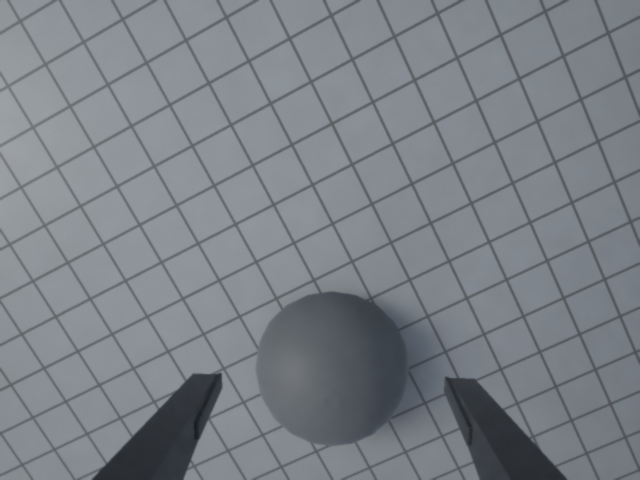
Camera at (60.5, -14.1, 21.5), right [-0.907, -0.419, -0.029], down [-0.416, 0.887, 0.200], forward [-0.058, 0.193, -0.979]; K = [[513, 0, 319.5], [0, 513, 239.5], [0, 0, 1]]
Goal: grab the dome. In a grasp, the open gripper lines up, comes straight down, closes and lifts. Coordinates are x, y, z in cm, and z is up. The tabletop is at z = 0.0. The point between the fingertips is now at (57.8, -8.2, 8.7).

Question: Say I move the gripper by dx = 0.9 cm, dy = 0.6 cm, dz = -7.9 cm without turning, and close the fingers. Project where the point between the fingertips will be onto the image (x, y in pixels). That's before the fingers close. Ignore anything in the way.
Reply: (306, 297)

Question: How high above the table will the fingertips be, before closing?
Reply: 0.8 cm

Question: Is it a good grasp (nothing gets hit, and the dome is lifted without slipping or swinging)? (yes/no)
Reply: no
